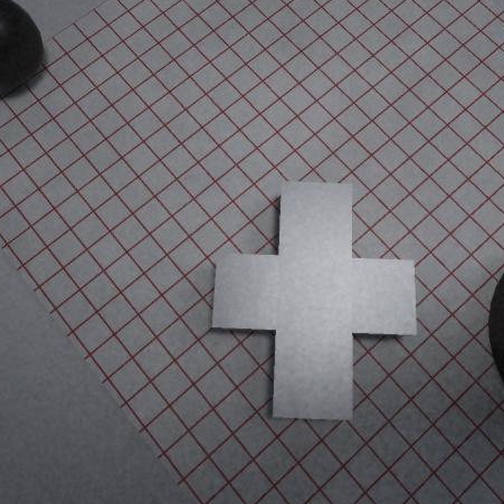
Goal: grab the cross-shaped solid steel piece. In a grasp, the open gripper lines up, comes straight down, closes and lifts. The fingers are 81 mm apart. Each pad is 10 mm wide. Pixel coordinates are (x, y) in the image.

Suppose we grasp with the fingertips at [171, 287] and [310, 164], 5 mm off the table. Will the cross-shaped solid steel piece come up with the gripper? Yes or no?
No
